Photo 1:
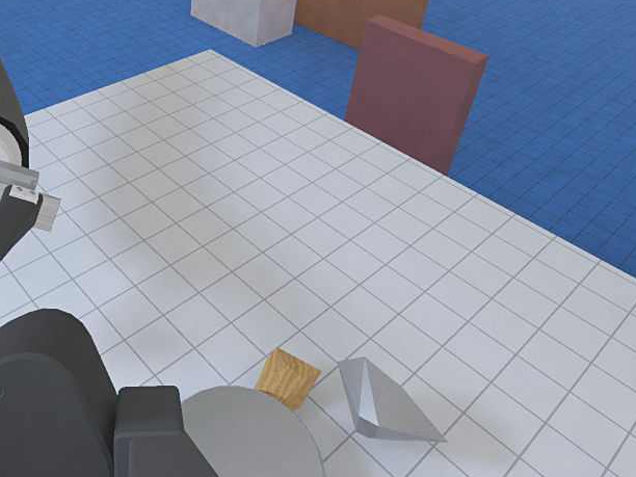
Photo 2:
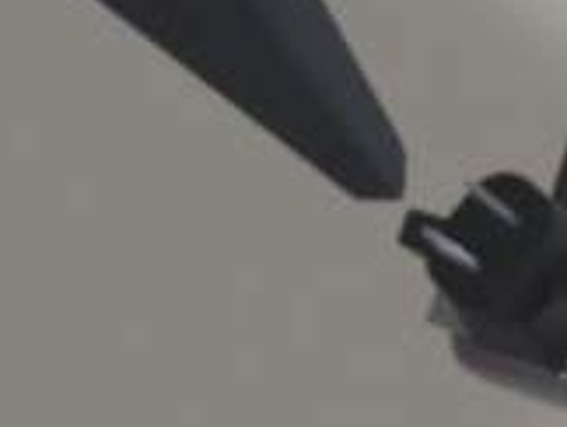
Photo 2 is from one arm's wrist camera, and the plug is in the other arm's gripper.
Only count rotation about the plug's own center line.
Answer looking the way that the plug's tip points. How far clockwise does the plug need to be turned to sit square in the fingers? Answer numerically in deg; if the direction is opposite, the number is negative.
23
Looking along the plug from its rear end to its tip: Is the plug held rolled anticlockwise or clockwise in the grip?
anticlockwise
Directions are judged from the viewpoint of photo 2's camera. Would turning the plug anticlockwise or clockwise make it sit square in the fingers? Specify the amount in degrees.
23° anticlockwise
